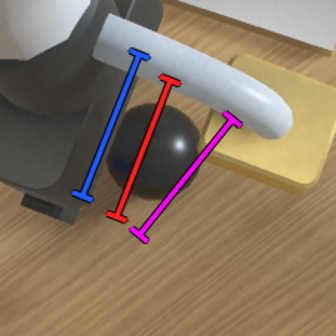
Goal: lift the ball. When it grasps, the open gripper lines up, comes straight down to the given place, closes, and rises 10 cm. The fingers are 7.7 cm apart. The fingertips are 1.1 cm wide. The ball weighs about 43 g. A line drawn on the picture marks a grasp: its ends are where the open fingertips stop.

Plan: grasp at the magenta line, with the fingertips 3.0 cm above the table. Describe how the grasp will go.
It slips out as the fingers close.
